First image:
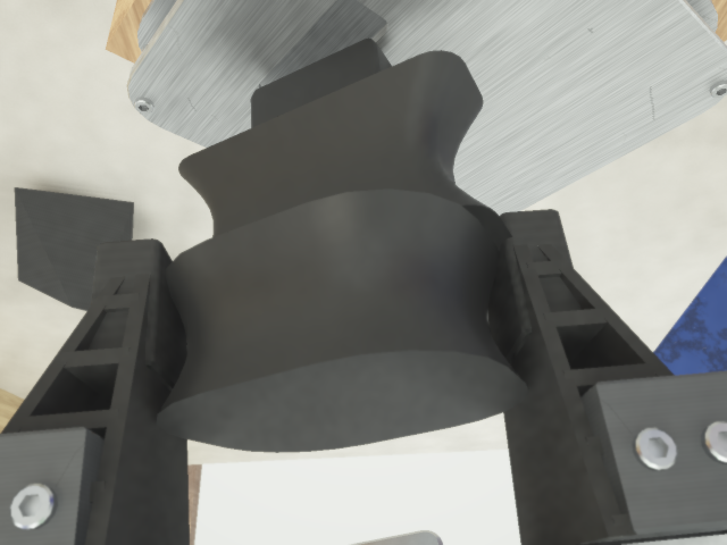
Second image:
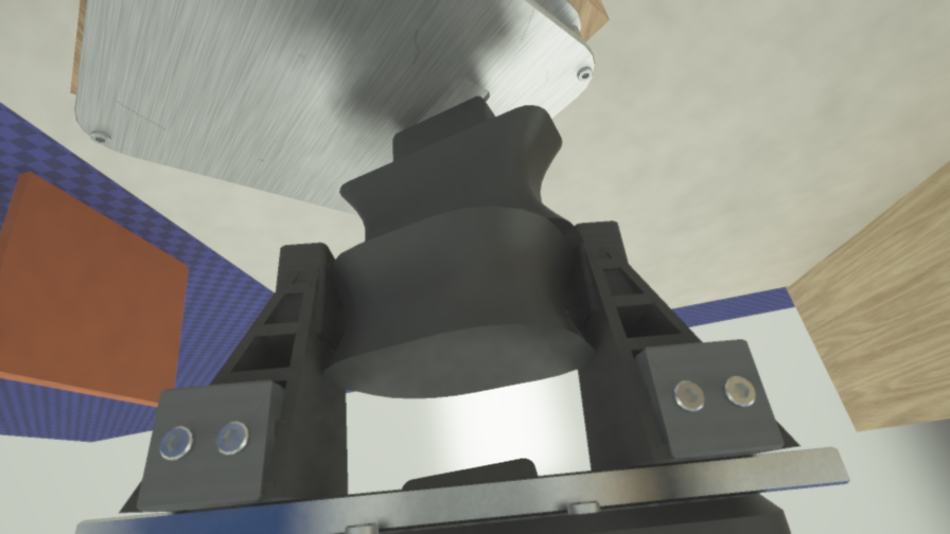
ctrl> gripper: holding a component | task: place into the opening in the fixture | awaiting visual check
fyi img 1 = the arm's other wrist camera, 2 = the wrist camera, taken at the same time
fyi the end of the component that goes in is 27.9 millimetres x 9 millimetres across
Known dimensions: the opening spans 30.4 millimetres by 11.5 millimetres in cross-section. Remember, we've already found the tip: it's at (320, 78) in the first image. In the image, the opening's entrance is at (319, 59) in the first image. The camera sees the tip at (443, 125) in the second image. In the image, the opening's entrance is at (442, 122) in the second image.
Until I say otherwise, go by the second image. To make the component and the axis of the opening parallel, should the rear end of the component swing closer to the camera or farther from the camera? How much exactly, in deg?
farther, 1 deg
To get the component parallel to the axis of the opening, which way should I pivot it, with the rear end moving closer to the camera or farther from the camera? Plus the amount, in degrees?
farther, 1 deg
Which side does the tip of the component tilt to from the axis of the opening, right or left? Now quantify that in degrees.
right, 4 deg
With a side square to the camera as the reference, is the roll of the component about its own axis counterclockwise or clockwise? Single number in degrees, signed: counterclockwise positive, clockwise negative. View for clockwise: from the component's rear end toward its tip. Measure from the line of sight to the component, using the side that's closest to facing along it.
+27
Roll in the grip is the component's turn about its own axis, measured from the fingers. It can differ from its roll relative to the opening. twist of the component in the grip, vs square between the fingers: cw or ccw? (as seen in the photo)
ccw
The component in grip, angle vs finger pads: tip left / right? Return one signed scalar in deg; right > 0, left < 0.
0
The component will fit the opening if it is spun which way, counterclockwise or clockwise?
counterclockwise
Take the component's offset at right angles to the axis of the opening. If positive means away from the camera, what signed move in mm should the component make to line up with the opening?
+2.0 mm
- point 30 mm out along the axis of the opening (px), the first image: (317, 185)
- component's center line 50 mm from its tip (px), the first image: (338, 313)
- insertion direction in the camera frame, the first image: [-0.02, -0.89, 0.46]
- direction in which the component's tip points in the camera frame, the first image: [-0.09, -0.89, 0.45]
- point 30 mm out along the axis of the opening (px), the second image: (457, 214)
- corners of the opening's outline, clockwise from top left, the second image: (459, 74), (494, 93), (427, 160), (395, 147)
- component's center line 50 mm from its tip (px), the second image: (456, 297)
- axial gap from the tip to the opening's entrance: 3.1 mm
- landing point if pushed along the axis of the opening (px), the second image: (441, 116)
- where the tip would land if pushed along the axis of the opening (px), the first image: (320, 67)
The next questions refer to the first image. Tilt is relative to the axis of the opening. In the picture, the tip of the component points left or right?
left
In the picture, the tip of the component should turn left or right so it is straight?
right
